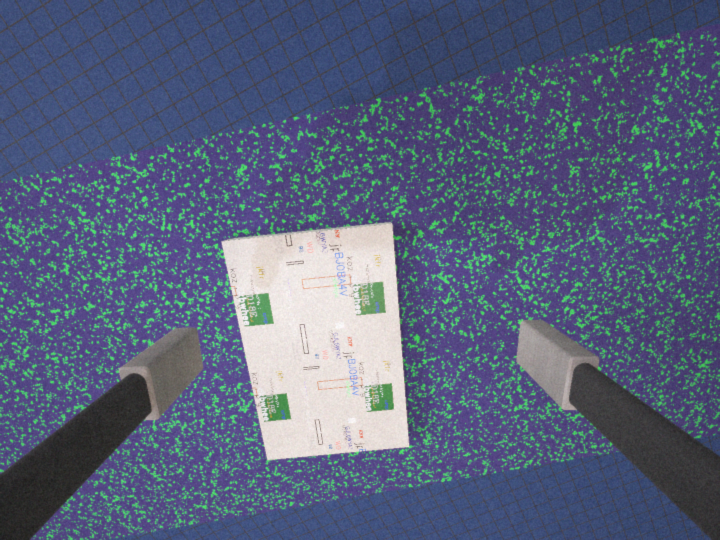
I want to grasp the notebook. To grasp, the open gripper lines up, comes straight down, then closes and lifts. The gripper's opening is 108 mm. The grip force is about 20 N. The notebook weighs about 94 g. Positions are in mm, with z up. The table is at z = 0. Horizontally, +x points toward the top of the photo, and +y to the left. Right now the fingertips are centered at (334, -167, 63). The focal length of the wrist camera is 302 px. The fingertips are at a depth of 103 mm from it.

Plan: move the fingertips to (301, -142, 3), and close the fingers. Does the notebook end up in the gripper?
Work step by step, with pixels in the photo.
Open fingertips: (217, 350) and (410, 346)
Their height above the table: 3 mm
Way in: clear.
The fingers overlap it by 8 mm from their tips.
Width at the pads: 83 mm
Once gripped, the pads press on it head-on.
Weight: about 94 g
Center of mass: (324, 348), 1 mm horizontally from the middle of where it's gripped
The pads can hold that.
Answer: Yes
